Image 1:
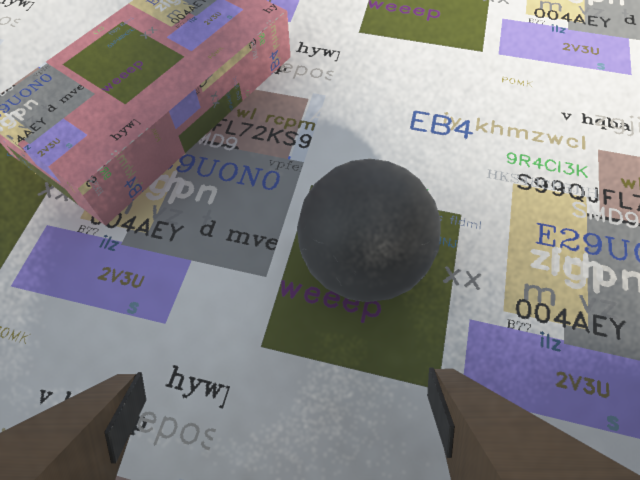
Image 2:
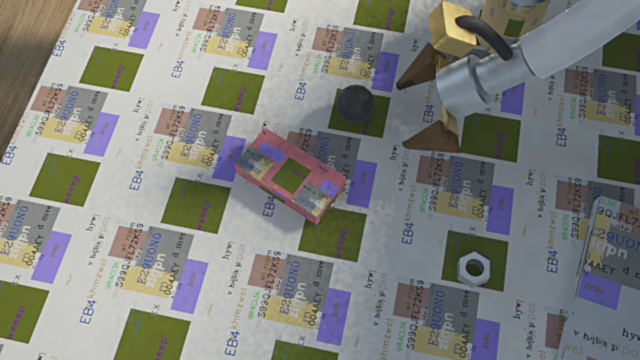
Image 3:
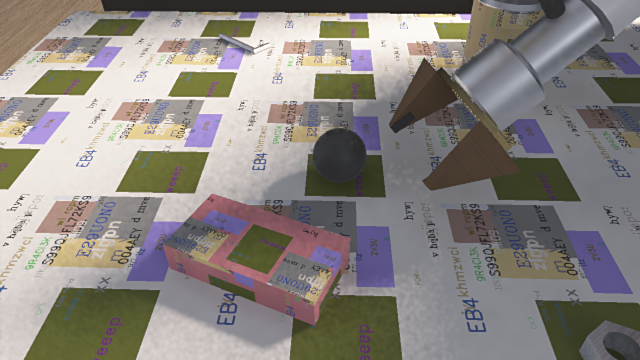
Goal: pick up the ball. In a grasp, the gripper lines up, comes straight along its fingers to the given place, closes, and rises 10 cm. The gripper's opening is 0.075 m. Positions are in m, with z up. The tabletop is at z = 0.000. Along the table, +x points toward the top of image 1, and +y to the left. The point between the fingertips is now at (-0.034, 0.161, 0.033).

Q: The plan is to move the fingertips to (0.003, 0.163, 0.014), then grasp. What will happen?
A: A finger hits the ball on the way in.

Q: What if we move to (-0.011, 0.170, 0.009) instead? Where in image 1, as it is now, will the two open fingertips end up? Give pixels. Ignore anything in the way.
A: (152, 330) and (379, 326)

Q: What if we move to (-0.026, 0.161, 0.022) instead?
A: (161, 366) and (418, 362)

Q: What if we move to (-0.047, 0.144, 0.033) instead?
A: (204, 436) and (501, 431)

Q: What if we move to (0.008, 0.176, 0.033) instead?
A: (118, 245) and (362, 240)

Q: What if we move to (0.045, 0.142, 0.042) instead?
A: (235, 131) and (466, 127)
